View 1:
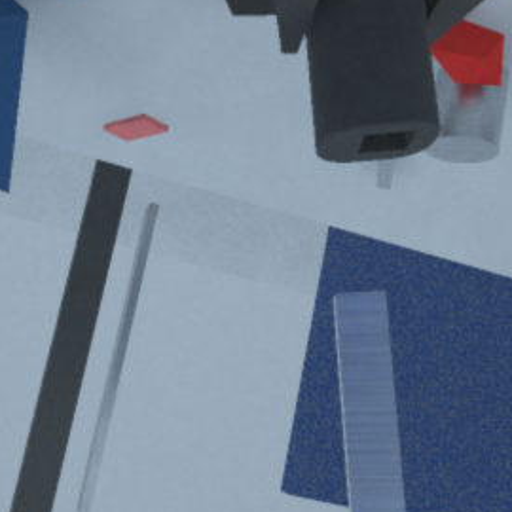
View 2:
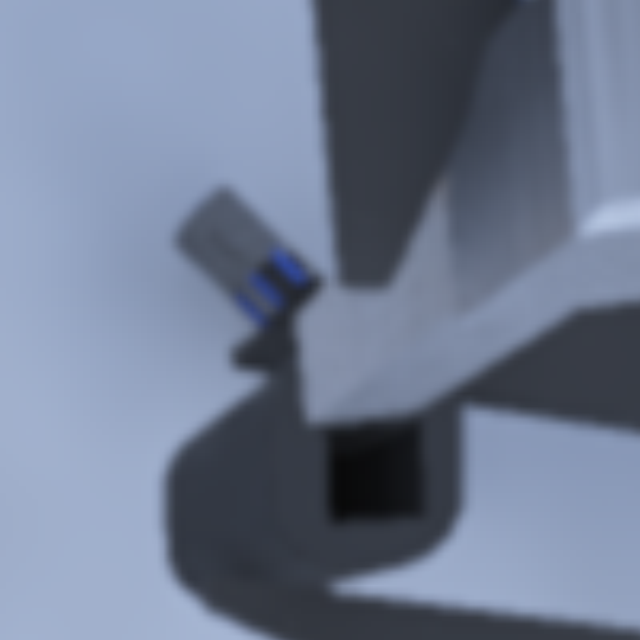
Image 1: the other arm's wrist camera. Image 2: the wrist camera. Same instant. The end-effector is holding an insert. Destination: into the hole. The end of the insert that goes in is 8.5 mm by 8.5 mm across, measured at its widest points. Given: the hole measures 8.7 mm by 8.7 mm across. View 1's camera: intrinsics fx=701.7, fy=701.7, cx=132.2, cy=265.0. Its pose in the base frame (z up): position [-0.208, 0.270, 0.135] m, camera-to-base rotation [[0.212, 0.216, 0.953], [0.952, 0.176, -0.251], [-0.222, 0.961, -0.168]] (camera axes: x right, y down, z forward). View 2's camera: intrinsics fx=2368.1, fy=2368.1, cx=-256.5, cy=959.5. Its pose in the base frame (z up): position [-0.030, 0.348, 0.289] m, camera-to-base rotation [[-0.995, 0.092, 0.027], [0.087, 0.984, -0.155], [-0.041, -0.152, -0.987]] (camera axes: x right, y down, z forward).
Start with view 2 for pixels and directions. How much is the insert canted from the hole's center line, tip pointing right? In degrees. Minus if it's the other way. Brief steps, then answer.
Tip at (356, 363)
50 mm back along its center line: (520, 228)
If it were straight, that would be at (553, 232)
The difference has a component of 32.7 px left
At about 17.49 px/mm, that's 32.7 / 17.49 = 1.9 mm
Its rear end leans asin(1.9 / 50) = 2° that way, so its tip points right
Answer: +2
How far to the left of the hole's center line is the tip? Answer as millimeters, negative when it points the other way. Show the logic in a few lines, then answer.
Tip at (356, 363), hole at (375, 472)
Gap along the axis ≈ 25.9 mm
Pushed straight in, it lands at (290, 406)
Its miss has a component of 85.9 px left
Scale that way ≈ 11.23 px/mm
Offset = 85.9 / 11.23 = 7.6 mm
Answer: +7.6
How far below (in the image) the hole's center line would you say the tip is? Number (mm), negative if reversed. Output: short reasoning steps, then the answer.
Tip at (356, 363), hole at (375, 472)
Gap along the axis ≈ 25.9 mm
Pushed straight in, it lands at (290, 406)
Its miss has a component of 65.8 px toward the top of the picture
Scale that way ≈ 11.34 px/mm
Offset = 65.8 / 11.34 = 5.8 mm
Answer: -5.8
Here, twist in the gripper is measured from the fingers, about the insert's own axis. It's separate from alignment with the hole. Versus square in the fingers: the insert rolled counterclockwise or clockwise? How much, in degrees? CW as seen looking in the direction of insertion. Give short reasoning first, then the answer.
Across its tip, its midline runs from (351, 308) to (361, 417)
Square in the fingers, that would run from (358, 308) to (354, 417)
So it's rolled about 7° counterclockwise
Answer: 7° counterclockwise
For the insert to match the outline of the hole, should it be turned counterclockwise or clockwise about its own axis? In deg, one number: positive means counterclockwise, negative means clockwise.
-3
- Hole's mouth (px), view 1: (386, 142)
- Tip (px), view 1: (358, 295)
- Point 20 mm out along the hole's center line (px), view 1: (398, 252)
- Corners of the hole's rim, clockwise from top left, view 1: (364, 135), (417, 130), (407, 149), (357, 153)
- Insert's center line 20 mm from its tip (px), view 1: (367, 407)
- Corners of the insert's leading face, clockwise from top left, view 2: (296, 315), (406, 301), (416, 410), (307, 424)
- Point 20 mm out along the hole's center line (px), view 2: (432, 446)
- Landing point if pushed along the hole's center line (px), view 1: (345, 159)
